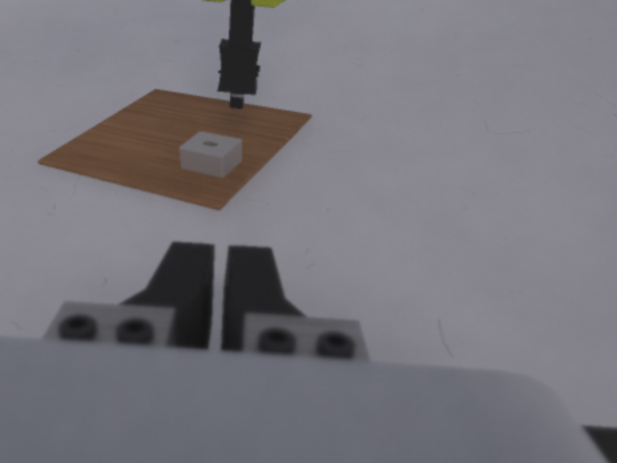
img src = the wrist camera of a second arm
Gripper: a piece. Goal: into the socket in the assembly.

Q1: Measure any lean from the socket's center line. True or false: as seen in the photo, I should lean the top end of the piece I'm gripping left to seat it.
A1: True
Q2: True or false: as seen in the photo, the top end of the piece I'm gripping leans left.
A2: False
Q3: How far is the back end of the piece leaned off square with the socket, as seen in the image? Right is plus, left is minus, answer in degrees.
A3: 5.2°
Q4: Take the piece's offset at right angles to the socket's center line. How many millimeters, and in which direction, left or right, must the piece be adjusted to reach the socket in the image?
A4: 10 mm, left
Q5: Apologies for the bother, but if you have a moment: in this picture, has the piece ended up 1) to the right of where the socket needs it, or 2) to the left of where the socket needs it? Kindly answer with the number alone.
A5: 1
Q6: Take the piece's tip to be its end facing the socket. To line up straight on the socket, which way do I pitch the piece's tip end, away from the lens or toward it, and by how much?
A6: Toward the lens, 2.9°
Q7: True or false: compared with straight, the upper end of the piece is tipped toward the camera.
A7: True
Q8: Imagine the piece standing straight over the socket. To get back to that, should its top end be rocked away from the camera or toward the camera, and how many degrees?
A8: Away from the camera, 2.9 degrees.
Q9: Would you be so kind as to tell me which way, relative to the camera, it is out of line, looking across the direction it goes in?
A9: Away from the camera
